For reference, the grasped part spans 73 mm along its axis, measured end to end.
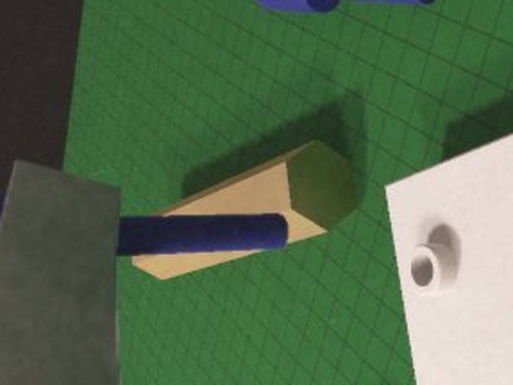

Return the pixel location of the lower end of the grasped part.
(278, 231)

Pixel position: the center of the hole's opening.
(421, 270)

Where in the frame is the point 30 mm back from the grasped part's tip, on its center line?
(143, 235)

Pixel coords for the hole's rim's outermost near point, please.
(433, 269)

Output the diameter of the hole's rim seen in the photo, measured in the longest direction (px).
33 px

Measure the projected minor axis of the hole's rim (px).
22 px

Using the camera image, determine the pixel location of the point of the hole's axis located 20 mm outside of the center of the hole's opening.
(351, 274)

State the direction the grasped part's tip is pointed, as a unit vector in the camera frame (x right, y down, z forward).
[0.81, -0.04, 0.58]

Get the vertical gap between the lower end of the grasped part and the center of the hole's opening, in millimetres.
41 mm

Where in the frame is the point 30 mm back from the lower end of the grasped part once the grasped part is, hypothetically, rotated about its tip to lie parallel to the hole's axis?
(139, 235)

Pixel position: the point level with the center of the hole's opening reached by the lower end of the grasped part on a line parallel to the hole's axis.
(433, 225)

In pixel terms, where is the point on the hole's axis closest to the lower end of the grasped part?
(268, 280)

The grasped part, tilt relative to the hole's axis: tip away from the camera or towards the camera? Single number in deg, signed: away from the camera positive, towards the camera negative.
3.7

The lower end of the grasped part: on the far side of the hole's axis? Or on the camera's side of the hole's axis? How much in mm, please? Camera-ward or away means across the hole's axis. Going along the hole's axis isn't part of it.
Camera's side, 5 mm

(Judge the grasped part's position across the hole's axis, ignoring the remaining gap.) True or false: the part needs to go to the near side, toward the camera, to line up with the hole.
False
